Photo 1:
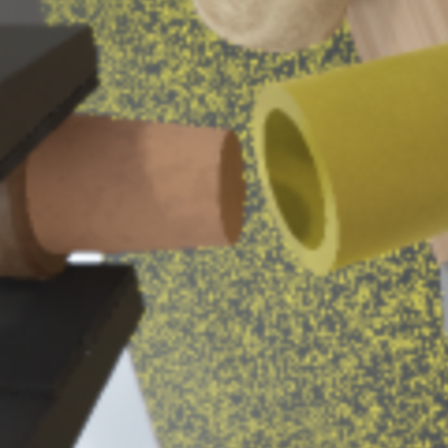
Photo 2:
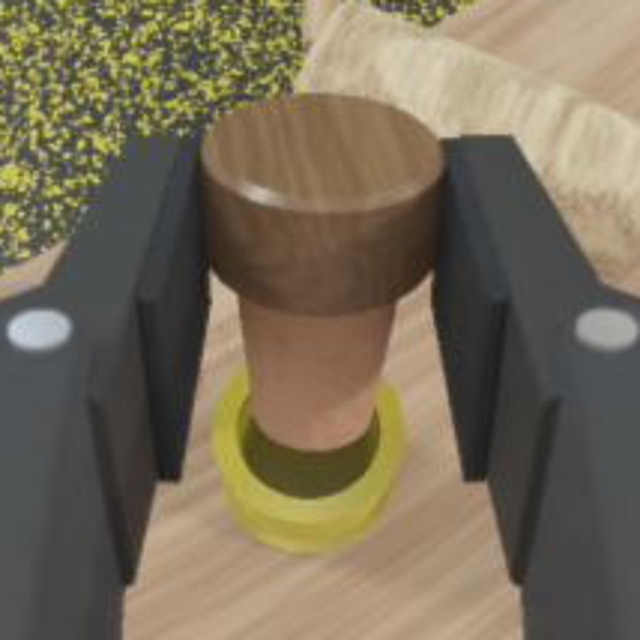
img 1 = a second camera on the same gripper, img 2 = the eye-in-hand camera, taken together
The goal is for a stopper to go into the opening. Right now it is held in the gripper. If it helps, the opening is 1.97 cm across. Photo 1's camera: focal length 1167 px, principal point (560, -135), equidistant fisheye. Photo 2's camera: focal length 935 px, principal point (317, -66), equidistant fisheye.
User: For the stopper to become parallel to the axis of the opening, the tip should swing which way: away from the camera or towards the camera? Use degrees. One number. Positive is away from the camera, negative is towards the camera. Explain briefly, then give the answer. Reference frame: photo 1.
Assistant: If it were straight, the stopper would be seen about 73° from end-on
It's seen about 104° from end-on
Its back end leans 104 - 73 = 31° away from the camera, so its tip points towards the camera
Answer: 31

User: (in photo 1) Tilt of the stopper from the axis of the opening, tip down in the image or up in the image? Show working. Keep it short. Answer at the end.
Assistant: Tip at (232, 187)
30 mm back along its center line: (24, 181)
If it were straight, that would be at (14, 241)
The difference has a component of 59.3 px up in the image
At about 7.69 px/mm, that's 59.3 / 7.69 = 7.7 mm
Its back end leans asin(7.7 / 30) = 15° that way, so its tip points down in the image
Answer: down

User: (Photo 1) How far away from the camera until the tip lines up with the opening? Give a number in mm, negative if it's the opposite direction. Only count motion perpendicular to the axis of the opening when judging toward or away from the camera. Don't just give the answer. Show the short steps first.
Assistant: Tip at (232, 187), opening at (292, 179)
Gap along the axis ≈ 8.1 mm
Pushed straight in, it lands at (287, 172)
Its miss has a component of 2.7 px away from the camera
Scale that way ≈ 2.49 px/mm
Offset = 2.7 / 2.49 = 1.1 mm
Answer: -1.1
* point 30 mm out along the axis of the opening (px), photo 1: (78, 234)
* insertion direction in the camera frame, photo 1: [0.80, -0.13, 0.59]
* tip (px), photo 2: (312, 409)
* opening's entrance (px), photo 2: (308, 430)
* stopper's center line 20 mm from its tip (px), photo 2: (317, 289)
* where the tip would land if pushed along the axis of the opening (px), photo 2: (312, 420)

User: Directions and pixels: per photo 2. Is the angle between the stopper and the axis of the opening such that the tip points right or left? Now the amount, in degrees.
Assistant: 1 degree left
